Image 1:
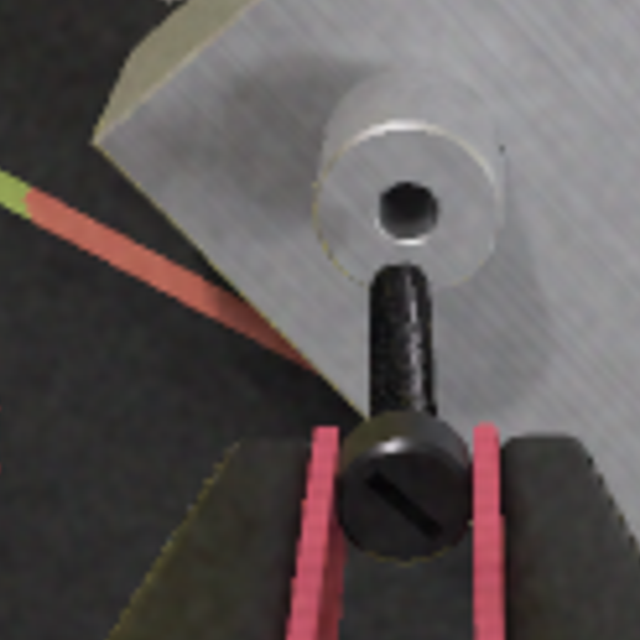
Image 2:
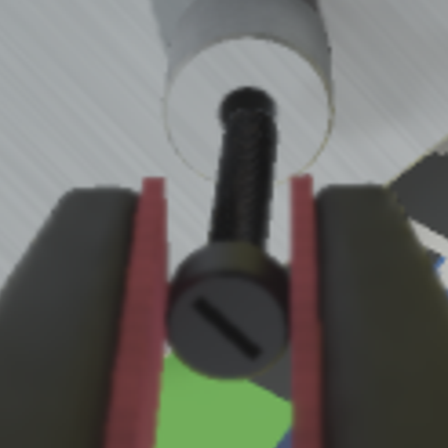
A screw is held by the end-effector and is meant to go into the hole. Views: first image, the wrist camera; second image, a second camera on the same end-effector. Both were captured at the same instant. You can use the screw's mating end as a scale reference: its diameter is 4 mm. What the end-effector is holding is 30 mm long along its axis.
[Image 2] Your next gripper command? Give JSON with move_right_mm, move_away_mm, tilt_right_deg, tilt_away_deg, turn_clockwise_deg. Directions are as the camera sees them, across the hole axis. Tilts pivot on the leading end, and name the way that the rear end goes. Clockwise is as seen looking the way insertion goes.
{"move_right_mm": -0.3, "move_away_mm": 2.0, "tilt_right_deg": 2, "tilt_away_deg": 0, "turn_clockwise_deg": 0}
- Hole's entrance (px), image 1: (407, 213)
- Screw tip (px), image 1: (399, 287)
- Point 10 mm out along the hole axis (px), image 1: (404, 270)
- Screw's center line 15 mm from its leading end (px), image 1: (402, 387)
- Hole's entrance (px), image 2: (248, 113)
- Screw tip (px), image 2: (251, 131)
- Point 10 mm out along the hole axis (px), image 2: (246, 166)
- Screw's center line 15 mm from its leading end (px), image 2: (240, 221)
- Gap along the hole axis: 8 mm
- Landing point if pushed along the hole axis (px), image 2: (252, 89)
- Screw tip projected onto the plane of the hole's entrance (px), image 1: (403, 240)
